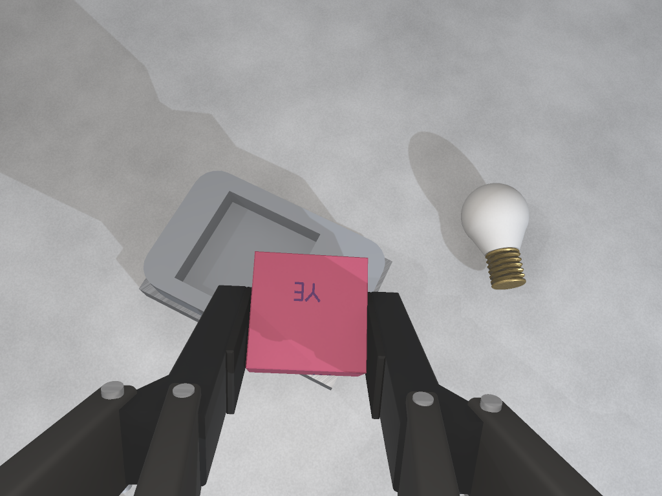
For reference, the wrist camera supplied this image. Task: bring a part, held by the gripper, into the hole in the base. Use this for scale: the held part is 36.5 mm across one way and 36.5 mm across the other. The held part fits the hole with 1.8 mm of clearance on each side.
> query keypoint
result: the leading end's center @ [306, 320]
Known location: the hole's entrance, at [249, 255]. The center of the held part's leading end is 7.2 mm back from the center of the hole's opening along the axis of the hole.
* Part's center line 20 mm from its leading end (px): [309, 310]
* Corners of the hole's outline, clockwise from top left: [229, 190], [320, 234], [270, 326], [174, 277]
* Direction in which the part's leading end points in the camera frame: [-0.09, 0.29, 0.95]
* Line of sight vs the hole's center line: 20.2 degrees
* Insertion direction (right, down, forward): [-0.05, 0.35, 0.94]
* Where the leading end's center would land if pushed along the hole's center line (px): [306, 324]
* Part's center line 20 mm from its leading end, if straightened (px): [306, 306]
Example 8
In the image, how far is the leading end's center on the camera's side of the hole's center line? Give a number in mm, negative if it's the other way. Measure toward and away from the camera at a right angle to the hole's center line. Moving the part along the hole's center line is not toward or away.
+30.0
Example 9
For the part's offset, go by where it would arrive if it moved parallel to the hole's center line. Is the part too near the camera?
Yes
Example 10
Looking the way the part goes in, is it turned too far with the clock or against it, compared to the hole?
Against it
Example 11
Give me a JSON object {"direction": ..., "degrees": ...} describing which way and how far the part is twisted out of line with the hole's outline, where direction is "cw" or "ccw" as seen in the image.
{"direction": "ccw", "degrees": 24.5}
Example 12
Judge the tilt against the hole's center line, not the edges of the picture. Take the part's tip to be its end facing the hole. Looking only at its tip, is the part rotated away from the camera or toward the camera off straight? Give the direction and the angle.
Away from the camera, 3.5°
